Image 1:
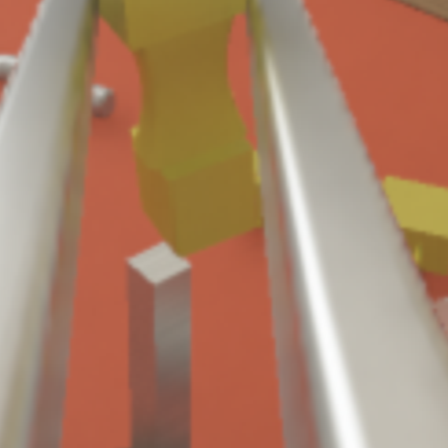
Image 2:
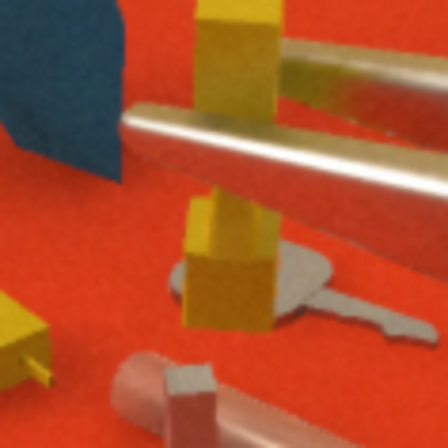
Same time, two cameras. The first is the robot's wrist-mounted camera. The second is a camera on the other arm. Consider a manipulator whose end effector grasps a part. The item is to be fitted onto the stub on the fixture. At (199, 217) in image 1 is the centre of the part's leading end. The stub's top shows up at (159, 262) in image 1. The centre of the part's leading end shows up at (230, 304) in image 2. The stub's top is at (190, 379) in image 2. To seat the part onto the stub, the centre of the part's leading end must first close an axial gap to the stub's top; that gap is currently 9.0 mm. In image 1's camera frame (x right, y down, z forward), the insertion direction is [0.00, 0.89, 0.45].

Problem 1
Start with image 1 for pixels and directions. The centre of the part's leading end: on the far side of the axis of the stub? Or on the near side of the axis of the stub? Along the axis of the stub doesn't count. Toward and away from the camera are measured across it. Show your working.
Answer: Image 1: lower end at (199, 217), stub at (159, 262)
Image 2: lower end at (230, 304), stub at (190, 379)
Let g be the gap along the axis, d the offset away from image 1's camera, and s the offset to the right in image 1
s ≈ 4.7 mm
In image 1 it looks 5.1 mm out along the axis: 0.77 g + 0.63 d - 0.01 s = 5.1
In image 2 it looks 4.9 mm across the axis (right is positive): -0.86 d + 0.52 s = 4.9
Solving: g = 9.0 mm, d = -2.9 mm
=> near side
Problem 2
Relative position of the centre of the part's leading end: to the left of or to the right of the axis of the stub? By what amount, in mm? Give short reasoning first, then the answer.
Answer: Lower end at (199, 217), stub at (159, 262)
Gap along the axis ≈ 9.0 mm
Pushed straight on, it lands at (198, 278)
Its miss has a component of 39.4 px right
Scale that way ≈ 8.31 px/mm
Offset = 39.4 / 8.31 = 4.7 mm
=> right, 4.7 mm
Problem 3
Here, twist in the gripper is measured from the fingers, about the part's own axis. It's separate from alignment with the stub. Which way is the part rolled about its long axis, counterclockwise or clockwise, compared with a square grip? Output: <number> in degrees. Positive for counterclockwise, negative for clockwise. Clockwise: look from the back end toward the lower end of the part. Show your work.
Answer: Across its lower end, its midline runs from (158, 233) to (239, 201)
Square in the fingers, that would run from (154, 220) to (244, 214)
So it's rolled about 26° counterclockwise
=> 26
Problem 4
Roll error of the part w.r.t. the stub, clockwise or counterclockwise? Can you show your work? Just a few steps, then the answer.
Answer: Across its lower end, its midline runs from (158, 233) to (239, 201)
Matched to the stub, that would run from (163, 239) to (233, 196)
So it's rolled about 12° clockwise
=> clockwise
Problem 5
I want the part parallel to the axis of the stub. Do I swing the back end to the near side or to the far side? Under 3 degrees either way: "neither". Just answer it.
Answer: far side
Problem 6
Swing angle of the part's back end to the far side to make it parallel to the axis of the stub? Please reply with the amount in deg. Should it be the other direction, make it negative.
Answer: 5
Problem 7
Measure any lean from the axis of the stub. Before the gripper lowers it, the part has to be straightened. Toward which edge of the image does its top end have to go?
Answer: Right
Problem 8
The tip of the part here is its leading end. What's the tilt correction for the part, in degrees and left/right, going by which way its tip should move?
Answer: 5° left
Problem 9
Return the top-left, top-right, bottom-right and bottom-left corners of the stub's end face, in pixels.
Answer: (126, 260), (163, 242), (191, 265), (154, 284)
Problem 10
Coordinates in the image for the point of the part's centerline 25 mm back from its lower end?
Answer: (180, 39)
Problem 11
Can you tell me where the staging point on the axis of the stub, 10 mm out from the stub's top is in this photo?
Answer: (158, 195)
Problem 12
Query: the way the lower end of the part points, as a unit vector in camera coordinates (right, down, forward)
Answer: [0.09, 0.85, 0.52]
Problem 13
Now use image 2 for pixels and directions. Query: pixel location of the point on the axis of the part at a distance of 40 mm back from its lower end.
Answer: (240, 15)
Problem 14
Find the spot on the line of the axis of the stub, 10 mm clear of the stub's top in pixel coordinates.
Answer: (188, 309)
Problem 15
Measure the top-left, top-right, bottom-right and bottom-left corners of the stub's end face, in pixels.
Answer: (163, 368), (210, 363), (217, 390), (169, 395)
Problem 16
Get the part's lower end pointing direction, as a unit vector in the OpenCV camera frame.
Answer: [-0.11, 0.77, 0.63]
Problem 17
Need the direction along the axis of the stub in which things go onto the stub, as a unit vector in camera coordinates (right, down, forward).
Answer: [-0.07, 0.84, 0.54]
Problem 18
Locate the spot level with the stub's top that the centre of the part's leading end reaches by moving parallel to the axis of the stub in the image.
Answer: (231, 365)
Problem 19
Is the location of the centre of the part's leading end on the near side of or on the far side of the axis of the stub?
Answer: far side
